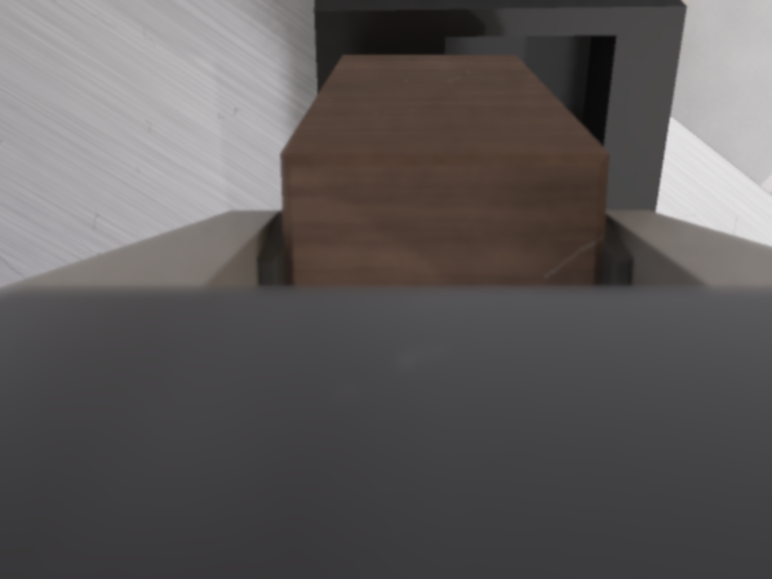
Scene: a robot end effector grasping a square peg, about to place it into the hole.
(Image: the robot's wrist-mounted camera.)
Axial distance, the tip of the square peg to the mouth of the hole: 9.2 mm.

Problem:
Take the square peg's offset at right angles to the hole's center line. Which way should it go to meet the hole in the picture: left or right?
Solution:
Right
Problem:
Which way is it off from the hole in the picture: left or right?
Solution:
Left
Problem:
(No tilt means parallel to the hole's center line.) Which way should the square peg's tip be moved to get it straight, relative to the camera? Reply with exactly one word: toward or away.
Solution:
toward
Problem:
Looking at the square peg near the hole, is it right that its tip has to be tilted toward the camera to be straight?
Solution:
Yes
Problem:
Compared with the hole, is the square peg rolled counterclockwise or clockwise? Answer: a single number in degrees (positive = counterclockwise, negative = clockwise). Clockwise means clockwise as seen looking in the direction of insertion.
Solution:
0
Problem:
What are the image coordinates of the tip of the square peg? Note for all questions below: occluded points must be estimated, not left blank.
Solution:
[429, 139]
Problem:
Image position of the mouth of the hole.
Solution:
[525, 116]
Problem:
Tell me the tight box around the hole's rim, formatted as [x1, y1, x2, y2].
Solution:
[441, 34, 616, 192]
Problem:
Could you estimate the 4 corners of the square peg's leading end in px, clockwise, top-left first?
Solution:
[349, 60], [509, 60], [505, 216], [351, 216]
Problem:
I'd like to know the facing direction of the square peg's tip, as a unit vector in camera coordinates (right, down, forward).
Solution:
[0.00, -0.31, 0.95]
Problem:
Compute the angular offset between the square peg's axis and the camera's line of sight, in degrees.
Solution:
10
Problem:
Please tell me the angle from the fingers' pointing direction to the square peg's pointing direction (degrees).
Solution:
0
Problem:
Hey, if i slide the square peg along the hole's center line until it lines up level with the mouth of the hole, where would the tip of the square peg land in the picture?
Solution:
[425, 121]
